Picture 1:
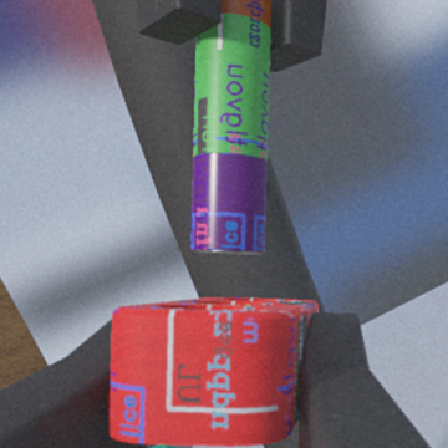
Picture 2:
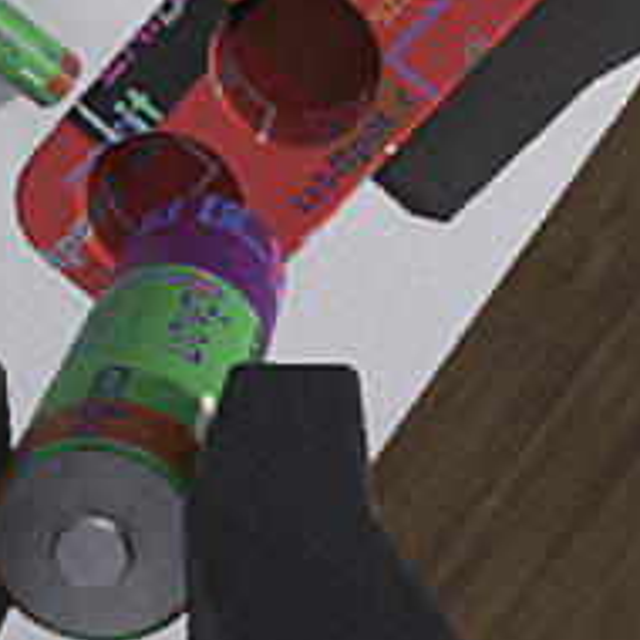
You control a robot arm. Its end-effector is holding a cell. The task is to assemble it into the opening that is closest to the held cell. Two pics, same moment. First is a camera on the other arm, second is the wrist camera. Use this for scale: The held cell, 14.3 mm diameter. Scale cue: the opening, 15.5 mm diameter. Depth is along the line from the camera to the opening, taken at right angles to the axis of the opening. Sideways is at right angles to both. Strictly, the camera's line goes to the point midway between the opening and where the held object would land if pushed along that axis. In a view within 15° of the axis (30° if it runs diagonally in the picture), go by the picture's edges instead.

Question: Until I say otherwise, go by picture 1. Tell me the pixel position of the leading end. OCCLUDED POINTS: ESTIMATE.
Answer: (228, 252)

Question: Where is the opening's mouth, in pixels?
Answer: (256, 299)

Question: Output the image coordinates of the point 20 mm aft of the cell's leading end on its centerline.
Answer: (230, 151)

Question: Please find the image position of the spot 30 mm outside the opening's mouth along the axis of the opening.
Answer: (260, 149)

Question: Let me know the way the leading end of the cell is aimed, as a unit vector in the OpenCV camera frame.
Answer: [-0.03, 1.00, 0.03]

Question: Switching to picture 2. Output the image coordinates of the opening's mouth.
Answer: (161, 211)

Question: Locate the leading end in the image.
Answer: (205, 271)

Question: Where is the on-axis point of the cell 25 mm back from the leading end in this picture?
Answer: (160, 384)

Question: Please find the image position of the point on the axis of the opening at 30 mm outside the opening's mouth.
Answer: (99, 331)

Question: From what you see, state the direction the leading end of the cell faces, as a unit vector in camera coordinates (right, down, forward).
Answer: [0.01, -0.35, 0.94]

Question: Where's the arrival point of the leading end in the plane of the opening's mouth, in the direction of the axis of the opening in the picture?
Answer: (218, 238)

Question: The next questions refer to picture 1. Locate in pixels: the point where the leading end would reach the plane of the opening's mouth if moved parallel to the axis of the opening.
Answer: (226, 299)

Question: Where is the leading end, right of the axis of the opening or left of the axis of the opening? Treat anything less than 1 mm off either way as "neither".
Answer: left

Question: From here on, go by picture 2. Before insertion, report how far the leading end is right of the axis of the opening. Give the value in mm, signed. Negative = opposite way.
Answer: 5.8

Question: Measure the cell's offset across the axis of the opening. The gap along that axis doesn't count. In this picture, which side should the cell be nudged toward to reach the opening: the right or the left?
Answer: It should be nudged toward the left.
